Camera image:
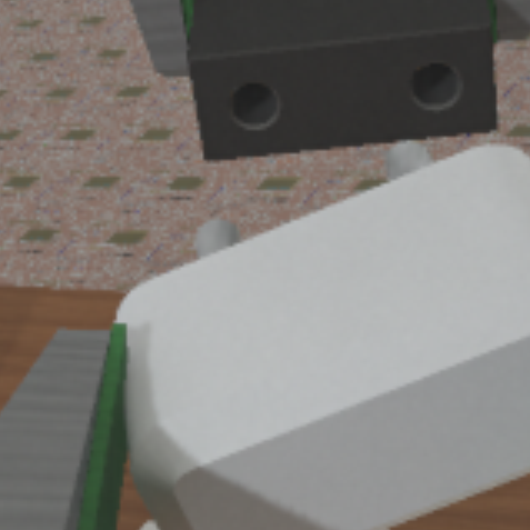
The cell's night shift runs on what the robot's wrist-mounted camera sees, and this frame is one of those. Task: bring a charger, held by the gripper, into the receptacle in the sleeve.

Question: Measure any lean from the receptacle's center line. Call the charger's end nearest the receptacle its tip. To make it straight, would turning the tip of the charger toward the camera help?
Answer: Yes

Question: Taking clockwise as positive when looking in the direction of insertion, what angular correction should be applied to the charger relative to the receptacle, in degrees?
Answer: 14°

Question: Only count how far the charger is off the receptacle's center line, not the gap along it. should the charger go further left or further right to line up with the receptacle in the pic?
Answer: further right

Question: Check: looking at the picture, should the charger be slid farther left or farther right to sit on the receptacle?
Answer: Farther right

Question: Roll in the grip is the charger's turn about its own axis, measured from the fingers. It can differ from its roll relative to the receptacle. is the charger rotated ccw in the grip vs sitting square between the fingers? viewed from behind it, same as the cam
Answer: yes

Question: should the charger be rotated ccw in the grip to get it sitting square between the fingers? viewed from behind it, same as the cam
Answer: no

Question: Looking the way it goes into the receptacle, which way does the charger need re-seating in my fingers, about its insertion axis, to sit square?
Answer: Clockwise

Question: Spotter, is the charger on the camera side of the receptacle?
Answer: Yes

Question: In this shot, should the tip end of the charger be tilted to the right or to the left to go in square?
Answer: It should be tilted to the right.

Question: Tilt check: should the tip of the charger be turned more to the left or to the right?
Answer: right
